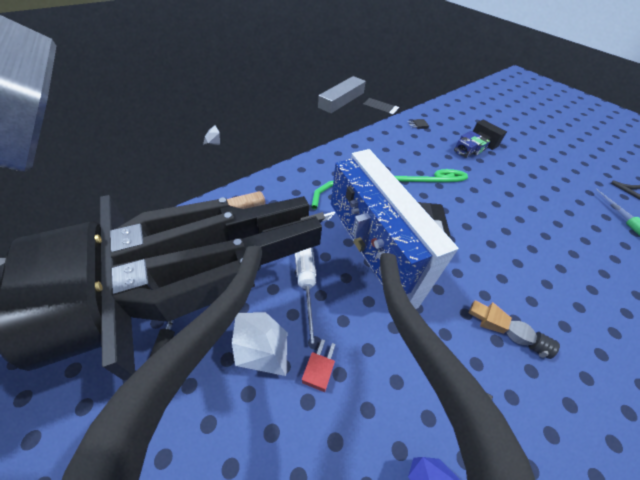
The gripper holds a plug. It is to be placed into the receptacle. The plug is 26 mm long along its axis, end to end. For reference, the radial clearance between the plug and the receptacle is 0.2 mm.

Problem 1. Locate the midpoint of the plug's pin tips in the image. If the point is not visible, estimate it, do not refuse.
(331, 215)

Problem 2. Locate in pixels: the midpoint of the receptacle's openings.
(355, 228)

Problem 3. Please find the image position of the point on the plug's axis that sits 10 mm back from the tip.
(319, 219)

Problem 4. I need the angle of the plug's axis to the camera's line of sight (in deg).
69°

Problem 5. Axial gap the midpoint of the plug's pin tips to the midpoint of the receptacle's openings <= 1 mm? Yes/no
No

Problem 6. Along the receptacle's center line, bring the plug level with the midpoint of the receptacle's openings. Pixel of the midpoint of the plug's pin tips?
(345, 211)

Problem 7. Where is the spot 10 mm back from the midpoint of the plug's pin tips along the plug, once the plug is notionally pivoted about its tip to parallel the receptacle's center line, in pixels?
(319, 219)

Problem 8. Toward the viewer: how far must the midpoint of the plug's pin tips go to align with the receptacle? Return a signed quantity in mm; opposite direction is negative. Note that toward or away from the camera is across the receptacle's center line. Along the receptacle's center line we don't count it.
8

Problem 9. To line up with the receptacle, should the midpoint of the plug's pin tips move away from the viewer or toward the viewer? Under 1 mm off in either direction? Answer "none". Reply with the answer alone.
Toward

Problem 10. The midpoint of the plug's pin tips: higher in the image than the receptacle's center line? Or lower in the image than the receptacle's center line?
Higher

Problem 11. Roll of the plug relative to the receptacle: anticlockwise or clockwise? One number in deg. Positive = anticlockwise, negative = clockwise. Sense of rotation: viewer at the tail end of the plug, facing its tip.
-27

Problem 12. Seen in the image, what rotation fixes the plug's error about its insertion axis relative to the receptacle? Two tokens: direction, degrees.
anticlockwise 27

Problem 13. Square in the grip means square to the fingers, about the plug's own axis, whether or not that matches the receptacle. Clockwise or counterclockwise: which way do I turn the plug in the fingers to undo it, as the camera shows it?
counterclockwise

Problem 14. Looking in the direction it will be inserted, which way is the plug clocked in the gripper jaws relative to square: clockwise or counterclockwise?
Clockwise

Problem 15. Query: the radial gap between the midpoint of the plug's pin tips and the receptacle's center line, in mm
16 mm
